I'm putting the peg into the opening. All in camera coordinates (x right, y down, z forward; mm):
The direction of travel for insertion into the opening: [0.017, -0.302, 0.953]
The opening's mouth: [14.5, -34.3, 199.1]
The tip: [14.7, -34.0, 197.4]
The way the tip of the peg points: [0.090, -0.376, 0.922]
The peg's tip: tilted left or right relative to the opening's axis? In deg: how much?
right, 4 degrees
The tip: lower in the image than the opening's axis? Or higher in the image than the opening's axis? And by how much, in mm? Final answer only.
0 mm
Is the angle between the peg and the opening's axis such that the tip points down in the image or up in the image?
up
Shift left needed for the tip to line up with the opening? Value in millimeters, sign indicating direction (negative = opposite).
0
